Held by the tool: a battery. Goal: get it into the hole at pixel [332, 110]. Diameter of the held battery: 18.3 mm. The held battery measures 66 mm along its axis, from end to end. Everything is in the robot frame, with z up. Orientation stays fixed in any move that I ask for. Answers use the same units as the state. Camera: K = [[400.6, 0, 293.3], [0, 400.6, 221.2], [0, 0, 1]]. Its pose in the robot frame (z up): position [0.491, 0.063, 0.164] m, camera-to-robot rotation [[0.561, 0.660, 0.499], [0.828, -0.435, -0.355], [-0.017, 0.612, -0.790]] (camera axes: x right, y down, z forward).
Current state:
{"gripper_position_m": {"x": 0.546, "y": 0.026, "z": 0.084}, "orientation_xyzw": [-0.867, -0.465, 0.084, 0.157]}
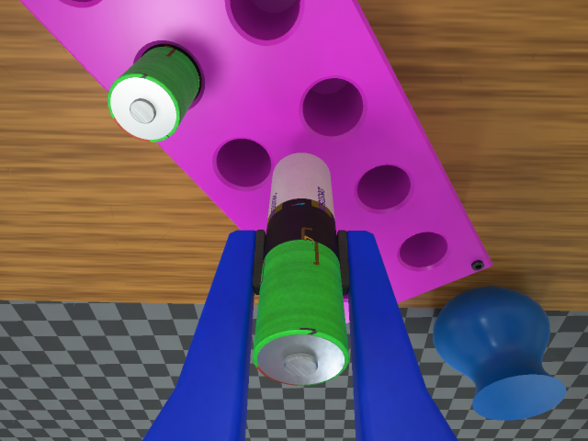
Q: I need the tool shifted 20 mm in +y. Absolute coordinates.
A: {"x": 0.546, "y": 0.046, "z": 0.084}
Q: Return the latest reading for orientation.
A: [-0.867, -0.465, 0.084, 0.157]
